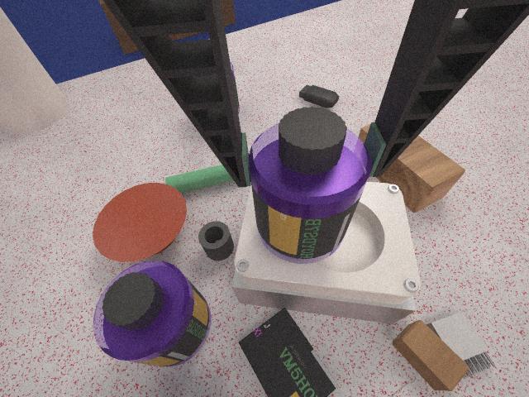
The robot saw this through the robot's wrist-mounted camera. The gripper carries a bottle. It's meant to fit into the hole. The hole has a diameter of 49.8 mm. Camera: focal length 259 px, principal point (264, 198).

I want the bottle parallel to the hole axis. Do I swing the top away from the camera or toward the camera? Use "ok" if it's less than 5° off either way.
ok

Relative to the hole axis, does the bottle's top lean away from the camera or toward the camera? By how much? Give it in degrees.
1.5° away

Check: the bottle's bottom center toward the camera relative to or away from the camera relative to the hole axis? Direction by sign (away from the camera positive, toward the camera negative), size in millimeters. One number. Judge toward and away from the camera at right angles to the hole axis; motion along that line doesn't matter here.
-7

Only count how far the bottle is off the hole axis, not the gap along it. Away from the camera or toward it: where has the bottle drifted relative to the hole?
Toward it

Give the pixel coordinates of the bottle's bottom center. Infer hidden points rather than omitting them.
(300, 224)

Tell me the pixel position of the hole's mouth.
(339, 230)

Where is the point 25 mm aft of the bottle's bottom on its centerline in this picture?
(303, 196)

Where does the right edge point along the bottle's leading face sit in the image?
(339, 234)

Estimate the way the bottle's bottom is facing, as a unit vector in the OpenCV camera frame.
[0.04, 0.60, 0.80]

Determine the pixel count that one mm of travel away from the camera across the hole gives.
1.5

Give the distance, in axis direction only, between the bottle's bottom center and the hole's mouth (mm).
8

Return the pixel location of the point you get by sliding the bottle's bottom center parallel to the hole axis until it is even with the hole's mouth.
(299, 231)

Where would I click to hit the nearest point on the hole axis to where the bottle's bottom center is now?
(341, 222)

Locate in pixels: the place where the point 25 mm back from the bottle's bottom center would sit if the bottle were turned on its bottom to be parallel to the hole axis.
(302, 197)
